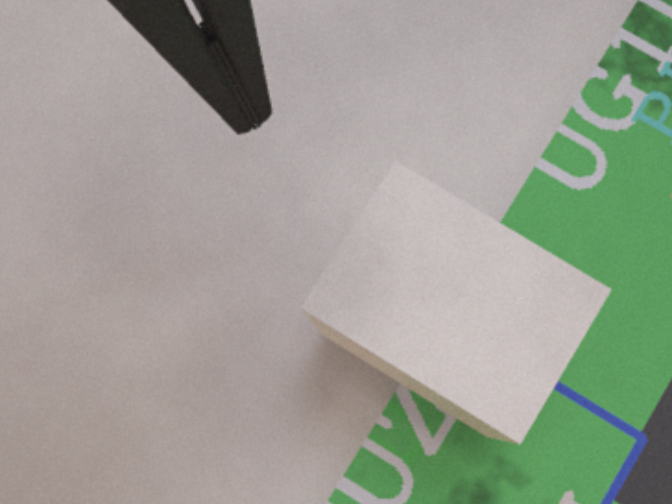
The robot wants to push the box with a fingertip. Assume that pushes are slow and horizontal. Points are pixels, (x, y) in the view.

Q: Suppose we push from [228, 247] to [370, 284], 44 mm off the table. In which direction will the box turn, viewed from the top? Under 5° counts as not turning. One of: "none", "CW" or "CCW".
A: none
